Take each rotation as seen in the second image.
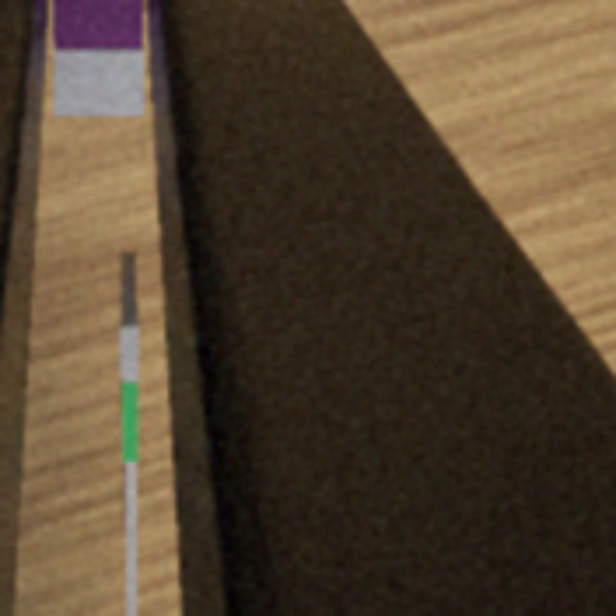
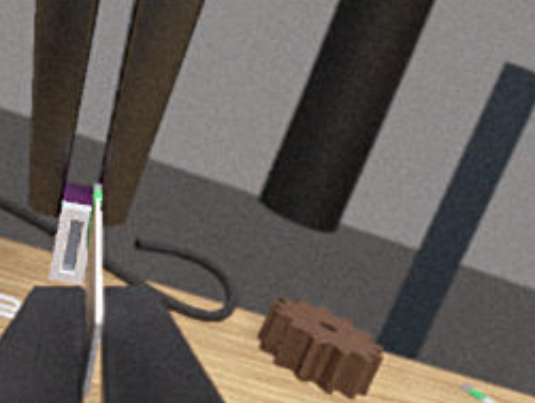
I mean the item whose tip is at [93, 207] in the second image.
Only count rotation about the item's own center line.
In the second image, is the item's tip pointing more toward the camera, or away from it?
Away
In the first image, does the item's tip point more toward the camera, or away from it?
Toward
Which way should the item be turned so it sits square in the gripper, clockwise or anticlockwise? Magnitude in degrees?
Anticlockwise, 9.4°
